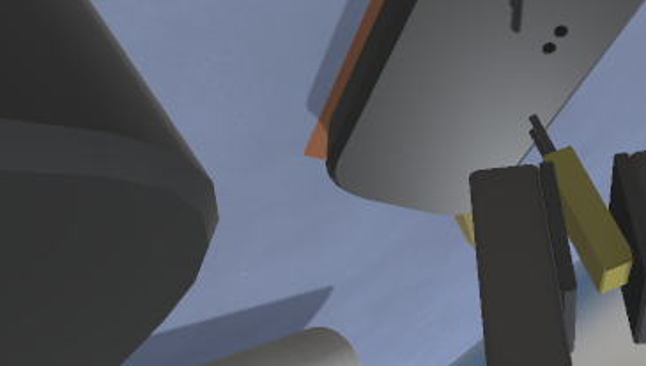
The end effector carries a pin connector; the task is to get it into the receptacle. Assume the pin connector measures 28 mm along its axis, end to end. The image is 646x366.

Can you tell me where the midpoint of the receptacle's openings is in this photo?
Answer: [554, 40]
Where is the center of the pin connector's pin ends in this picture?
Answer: [532, 124]
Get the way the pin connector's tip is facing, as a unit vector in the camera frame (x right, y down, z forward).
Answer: [-0.39, -0.78, 0.49]
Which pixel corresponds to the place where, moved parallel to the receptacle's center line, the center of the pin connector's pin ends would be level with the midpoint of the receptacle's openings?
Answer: [525, 86]
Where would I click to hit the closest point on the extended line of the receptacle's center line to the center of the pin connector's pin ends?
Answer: [564, 78]
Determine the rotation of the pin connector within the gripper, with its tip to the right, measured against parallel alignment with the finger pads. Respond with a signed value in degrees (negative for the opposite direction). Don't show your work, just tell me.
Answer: -16.6
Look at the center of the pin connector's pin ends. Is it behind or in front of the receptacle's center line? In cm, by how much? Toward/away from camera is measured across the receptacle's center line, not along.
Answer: 0.80 cm behind
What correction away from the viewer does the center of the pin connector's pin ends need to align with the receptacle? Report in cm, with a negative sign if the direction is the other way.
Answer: -0.80
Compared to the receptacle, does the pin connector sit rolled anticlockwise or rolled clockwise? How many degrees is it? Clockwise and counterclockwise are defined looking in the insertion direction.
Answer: 31.0° anticlockwise
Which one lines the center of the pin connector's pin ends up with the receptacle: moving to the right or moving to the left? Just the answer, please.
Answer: right
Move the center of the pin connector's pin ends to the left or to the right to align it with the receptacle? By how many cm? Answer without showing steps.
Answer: 0.59 cm right
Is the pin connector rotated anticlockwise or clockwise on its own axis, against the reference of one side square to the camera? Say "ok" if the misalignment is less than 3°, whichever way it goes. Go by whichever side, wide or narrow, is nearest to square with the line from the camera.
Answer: clockwise
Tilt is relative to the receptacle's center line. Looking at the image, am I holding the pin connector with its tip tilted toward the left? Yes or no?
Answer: Yes
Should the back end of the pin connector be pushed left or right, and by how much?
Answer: Left, 14.8°
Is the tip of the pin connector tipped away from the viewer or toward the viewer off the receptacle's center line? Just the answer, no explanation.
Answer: toward
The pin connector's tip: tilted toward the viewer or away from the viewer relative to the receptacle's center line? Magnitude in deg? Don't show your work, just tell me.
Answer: 10.2° toward
